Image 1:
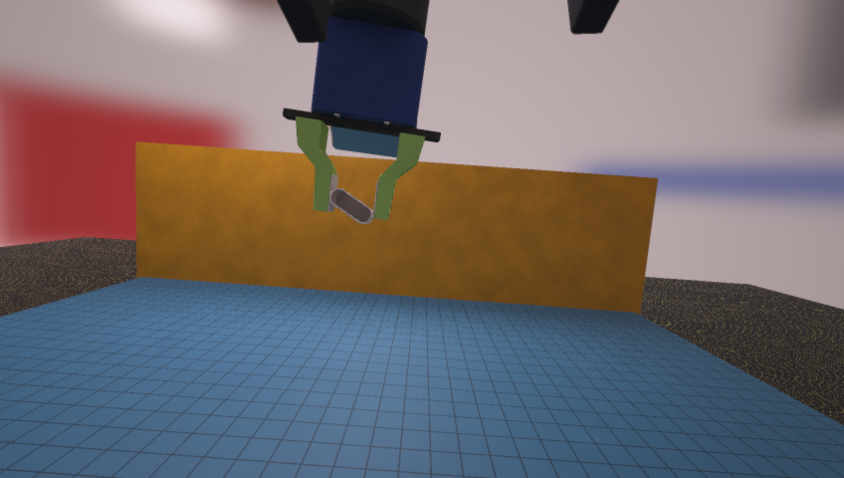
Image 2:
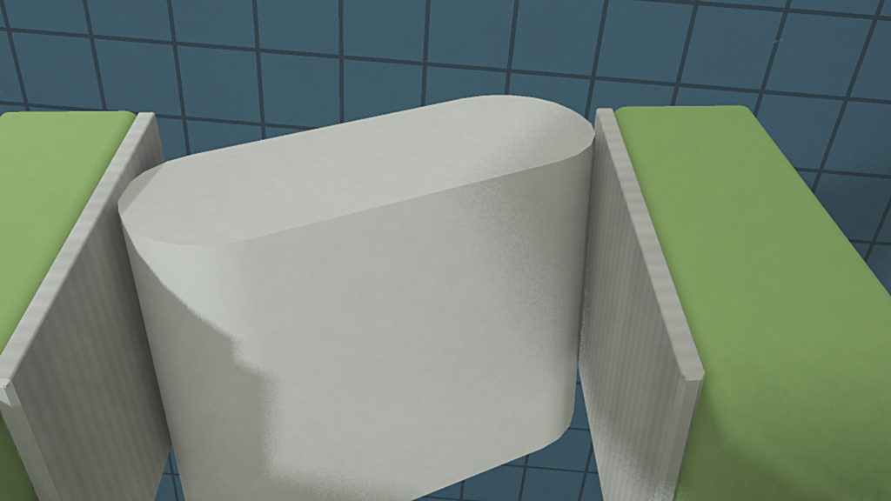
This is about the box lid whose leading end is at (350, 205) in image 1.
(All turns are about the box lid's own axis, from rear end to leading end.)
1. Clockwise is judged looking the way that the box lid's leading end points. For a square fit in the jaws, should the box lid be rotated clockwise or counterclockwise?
Clockwise
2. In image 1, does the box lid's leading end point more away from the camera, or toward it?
Toward
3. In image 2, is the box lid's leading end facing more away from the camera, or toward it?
Away
